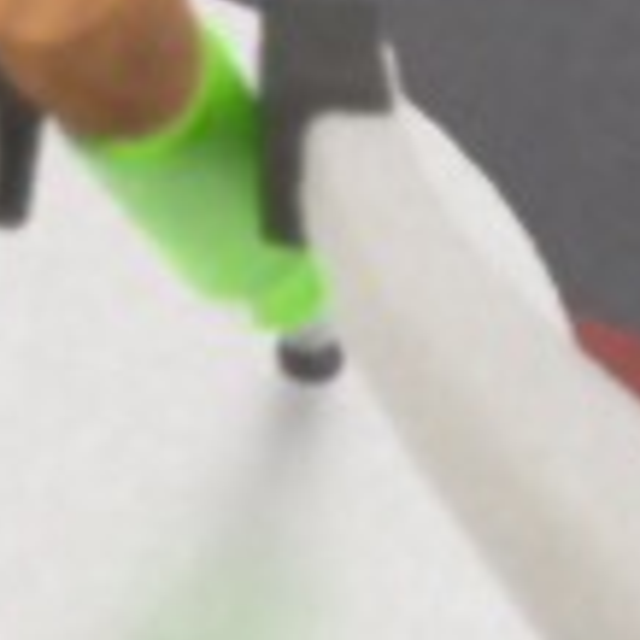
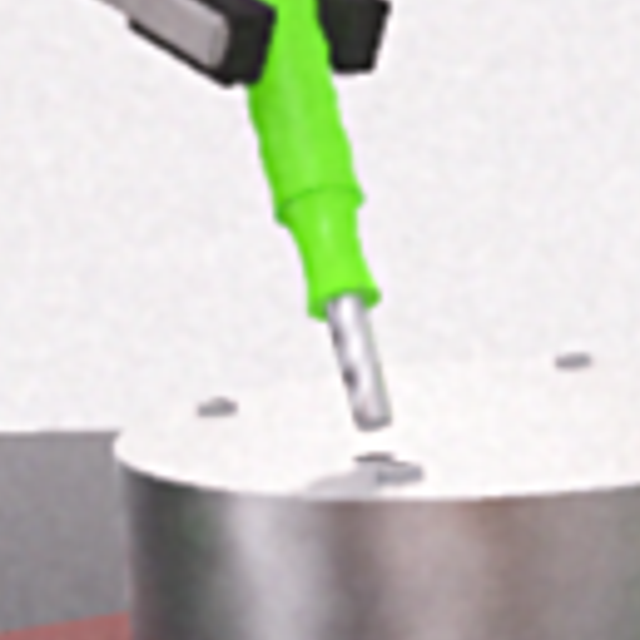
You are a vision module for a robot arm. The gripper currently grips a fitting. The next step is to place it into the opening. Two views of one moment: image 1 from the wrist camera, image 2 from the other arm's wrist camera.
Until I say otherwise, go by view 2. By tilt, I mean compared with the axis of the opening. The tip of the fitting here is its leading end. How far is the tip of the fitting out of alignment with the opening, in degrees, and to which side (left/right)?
10.0 degrees, right

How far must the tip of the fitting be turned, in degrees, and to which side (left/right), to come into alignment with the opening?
10.0 degrees, left

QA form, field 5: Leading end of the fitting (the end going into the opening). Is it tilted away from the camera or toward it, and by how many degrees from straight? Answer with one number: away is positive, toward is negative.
-30.0°

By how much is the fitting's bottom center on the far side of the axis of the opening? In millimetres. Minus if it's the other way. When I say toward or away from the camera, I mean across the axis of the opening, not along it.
0
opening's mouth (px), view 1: (309, 355)
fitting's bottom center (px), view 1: (311, 319)
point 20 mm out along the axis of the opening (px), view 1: (331, 137)
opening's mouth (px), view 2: (375, 456)
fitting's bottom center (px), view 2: (375, 425)
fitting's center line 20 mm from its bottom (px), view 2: (329, 247)
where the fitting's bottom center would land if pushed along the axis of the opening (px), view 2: (377, 456)
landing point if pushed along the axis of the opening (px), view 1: (308, 352)

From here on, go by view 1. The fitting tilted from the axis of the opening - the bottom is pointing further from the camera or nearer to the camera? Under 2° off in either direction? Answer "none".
further

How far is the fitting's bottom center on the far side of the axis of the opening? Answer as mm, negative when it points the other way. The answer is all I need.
0
